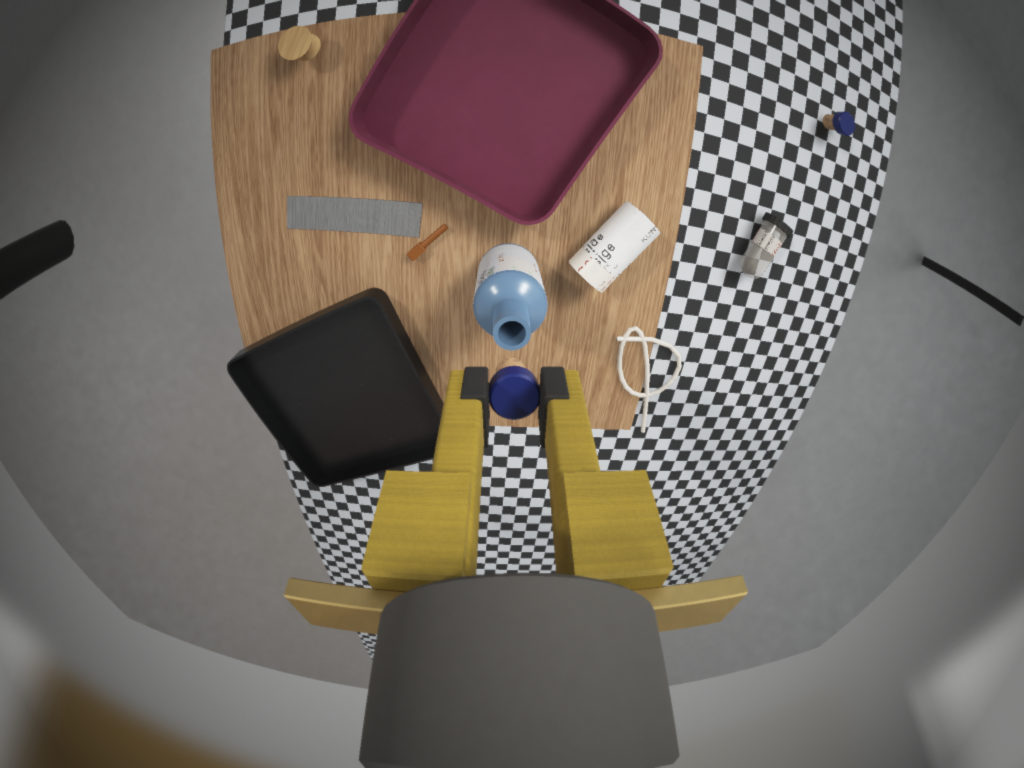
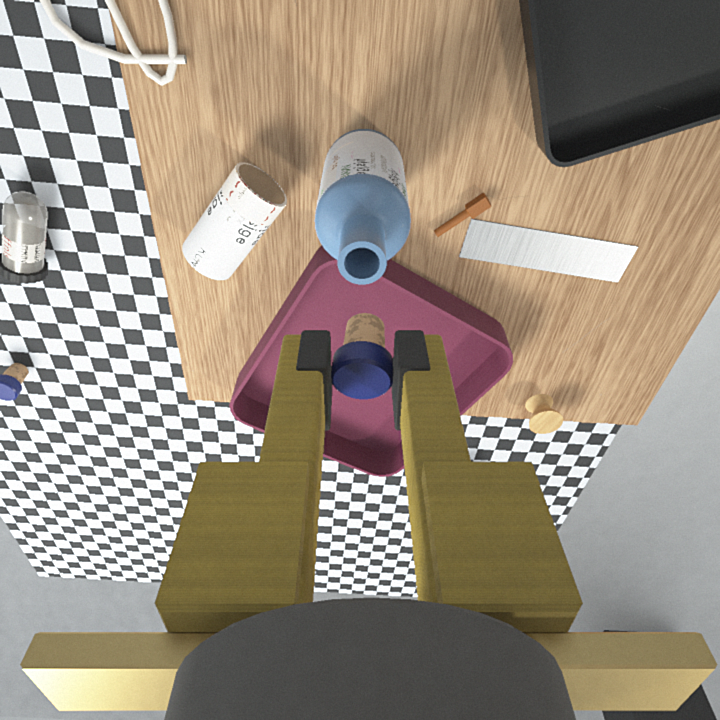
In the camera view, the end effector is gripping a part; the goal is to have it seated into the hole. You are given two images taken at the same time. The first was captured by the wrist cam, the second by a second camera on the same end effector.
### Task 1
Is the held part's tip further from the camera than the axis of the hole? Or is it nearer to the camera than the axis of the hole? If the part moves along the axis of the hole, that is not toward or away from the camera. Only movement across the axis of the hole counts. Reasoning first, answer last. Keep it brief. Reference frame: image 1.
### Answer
Image 1: tip at (510,372), hole at (511,333)
Image 2: tip at (365,327), hole at (361,263)
Let g be the gap along the axis, d the offset away from image 1's camera, and s the offset to the right in image 1
s ≈ -1.6 mm
In image 1 it looks 16.6 mm out along the axis: 0.44 g + 0.9 d + 0.01 s = 16.6
In image 2 it looks 21.9 mm out along the axis: 0.49 g - 0.87 d + 0.05 s = 21.9
Solving: g = 41.6 mm, d = -1.9 mm
Answer: Nearer

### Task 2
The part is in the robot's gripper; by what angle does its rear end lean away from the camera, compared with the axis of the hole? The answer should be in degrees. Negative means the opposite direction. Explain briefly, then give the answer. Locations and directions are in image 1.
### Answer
If it were straight, the part would be seen about 31° from end-on
It's seen about 24° from end-on
Its rear end leans 31 - 24 = 7° nearer to the camera, so its tip points further from the camera
Answer: -7

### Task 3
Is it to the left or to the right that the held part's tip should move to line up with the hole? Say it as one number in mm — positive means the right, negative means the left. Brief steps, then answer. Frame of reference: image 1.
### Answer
Tip at (510,372), hole at (511,333)
Gap along the axis ≈ 41.4 mm
Pushed straight in, it lands at (508,330)
Its miss has a component of 3.0 px to the left
Scale that way ≈ 1.92 px/mm
Offset = 3.0 / 1.92 = 1.6 mm
Answer: 1.6

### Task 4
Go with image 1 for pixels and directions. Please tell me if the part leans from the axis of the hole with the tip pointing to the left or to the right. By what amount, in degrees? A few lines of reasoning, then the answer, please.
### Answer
Tip at (510,372)
20 mm back along its center line: (514,392)
If it were straight, that would be at (511,398)
The difference has a component of 2.6 px to the right
At about 2.54 px/mm, that's 2.6 / 2.54 = 1.0 mm
Its rear end leans asin(1.0 / 20) = 3° that way, so its tip points to the left
Answer: Left, 3°
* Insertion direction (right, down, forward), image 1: [-0.02, -0.55, 0.83]
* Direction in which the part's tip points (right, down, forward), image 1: [-0.06, -0.44, 0.90]
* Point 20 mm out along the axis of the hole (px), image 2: (361,289)
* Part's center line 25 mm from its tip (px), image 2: (361,381)
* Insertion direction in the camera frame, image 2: [0.02, -0.64, 0.77]
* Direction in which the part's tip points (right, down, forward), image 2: [0.06, -0.73, 0.68]
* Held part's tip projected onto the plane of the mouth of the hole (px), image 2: (365,267)

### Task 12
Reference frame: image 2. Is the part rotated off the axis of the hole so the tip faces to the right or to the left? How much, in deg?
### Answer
Right, 3°

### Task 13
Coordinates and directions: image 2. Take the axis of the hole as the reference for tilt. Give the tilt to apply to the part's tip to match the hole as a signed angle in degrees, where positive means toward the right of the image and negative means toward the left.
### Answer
-3°

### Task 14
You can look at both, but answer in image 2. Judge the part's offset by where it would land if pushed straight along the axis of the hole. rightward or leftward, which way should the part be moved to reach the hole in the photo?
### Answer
leftward

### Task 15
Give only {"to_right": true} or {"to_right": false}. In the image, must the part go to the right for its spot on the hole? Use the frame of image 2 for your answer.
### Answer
{"to_right": false}
